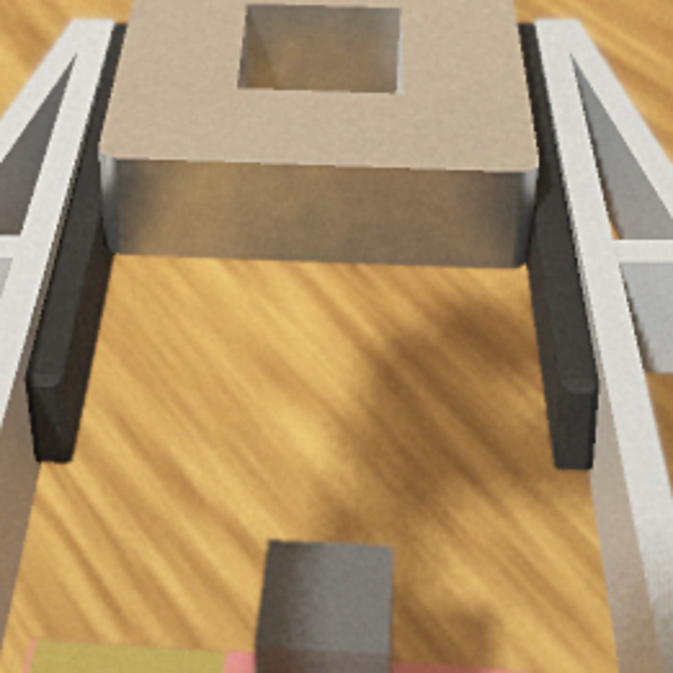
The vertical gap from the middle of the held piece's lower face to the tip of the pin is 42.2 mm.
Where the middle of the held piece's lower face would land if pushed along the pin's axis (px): [327, 565]
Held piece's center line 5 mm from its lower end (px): [321, 81]
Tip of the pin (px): [325, 594]
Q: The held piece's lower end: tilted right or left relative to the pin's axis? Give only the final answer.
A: Left
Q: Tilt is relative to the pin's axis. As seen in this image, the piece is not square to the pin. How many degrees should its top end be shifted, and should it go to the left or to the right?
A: 2 degrees, to the left
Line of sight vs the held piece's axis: 55°
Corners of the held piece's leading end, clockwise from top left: [149, 33], [498, 44], [530, 273], [100, 258]
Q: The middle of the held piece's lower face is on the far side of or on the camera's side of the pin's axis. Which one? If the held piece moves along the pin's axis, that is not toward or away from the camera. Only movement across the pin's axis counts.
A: Far side
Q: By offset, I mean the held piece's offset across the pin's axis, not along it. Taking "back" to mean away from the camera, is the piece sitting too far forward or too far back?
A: too far back
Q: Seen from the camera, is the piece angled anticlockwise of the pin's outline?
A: Yes
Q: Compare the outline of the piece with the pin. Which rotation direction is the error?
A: Counterclockwise
